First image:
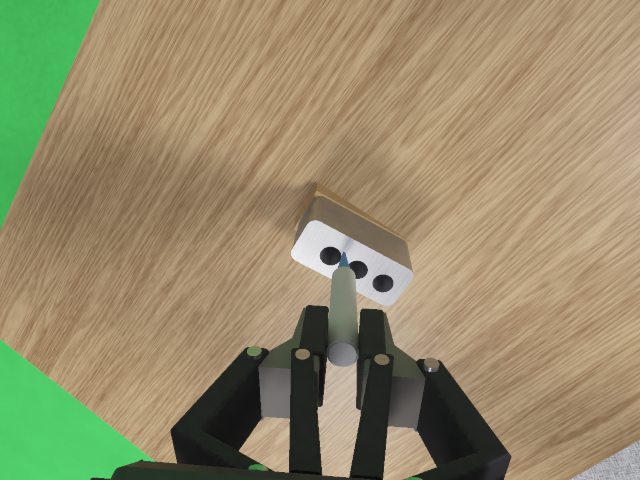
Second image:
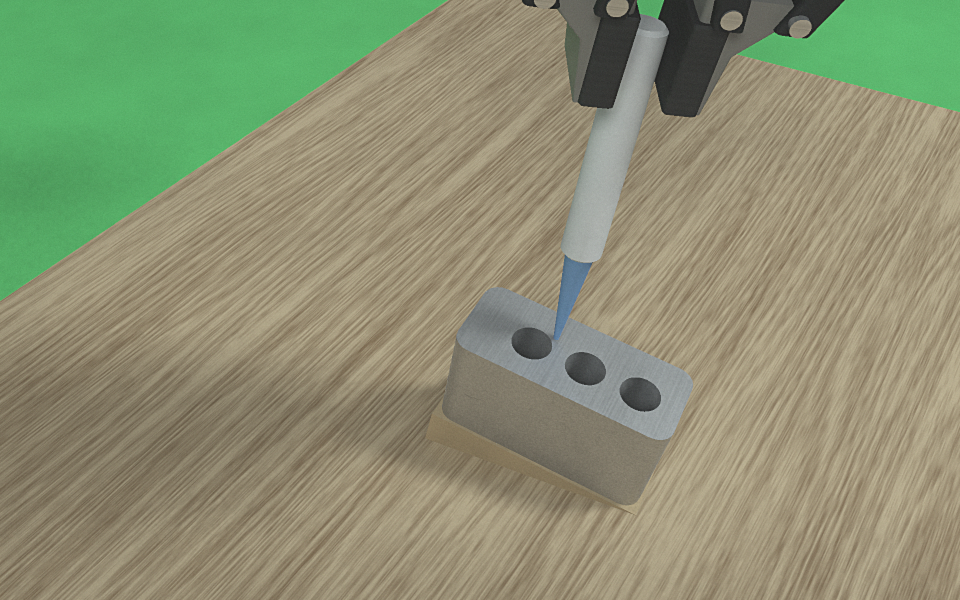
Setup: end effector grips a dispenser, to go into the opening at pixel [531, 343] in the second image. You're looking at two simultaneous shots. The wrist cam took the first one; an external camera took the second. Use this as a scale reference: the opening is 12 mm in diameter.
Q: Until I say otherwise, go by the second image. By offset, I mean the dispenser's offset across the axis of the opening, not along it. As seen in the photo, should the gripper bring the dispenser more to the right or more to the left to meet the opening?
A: It should bring it more to the left.
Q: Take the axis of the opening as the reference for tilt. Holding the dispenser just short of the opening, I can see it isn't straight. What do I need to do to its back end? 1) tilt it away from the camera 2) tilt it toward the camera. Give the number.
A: 2
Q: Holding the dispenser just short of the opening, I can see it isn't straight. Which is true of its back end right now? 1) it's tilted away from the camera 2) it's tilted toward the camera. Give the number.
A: 1
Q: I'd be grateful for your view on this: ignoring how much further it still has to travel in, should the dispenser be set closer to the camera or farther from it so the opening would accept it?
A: closer
